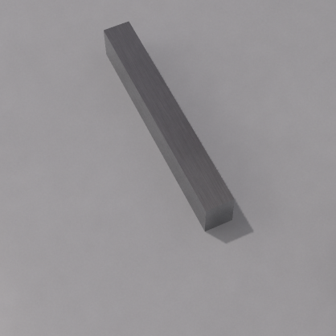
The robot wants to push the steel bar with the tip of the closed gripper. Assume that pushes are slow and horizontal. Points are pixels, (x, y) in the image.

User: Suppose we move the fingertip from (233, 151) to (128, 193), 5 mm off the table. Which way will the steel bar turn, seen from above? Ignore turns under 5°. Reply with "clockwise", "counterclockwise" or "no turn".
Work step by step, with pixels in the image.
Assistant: In the image, it goes mostly left.
The center of mass is at (164, 120). Projected to the push's height, it's at (164, 127).
The push's line passes below the center of mass.
Pushing left, below the center of mass, turns it clockwise.
Answer: clockwise
